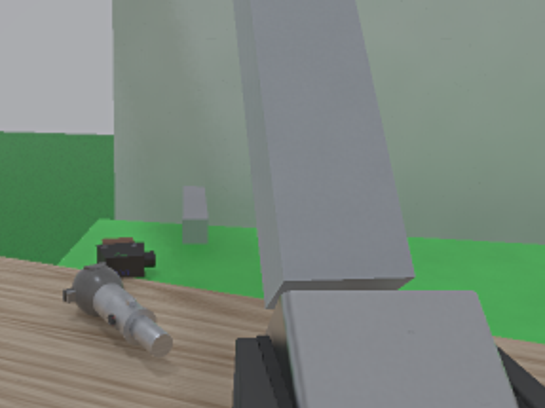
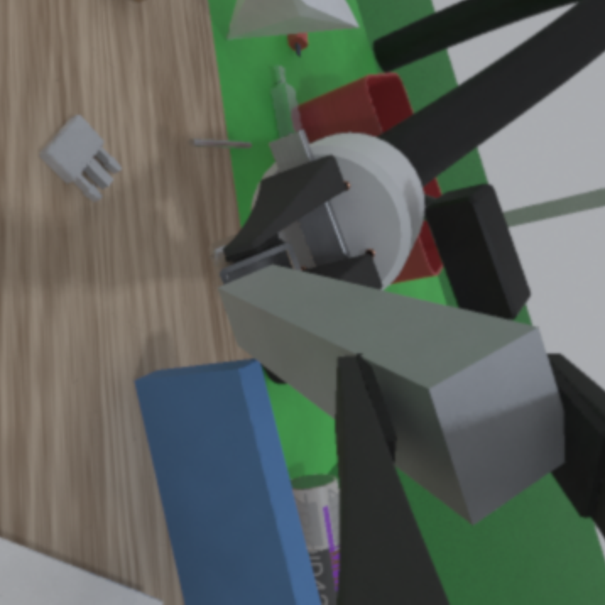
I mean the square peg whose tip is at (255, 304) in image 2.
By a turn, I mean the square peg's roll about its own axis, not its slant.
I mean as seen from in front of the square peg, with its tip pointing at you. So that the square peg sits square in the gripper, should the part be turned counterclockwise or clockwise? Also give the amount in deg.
19 deg counterclockwise

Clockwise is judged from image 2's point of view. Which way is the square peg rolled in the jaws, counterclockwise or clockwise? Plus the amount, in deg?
19 deg counterclockwise

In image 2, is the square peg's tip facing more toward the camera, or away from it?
Away

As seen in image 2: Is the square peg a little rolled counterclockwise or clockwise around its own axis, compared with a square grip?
Counterclockwise
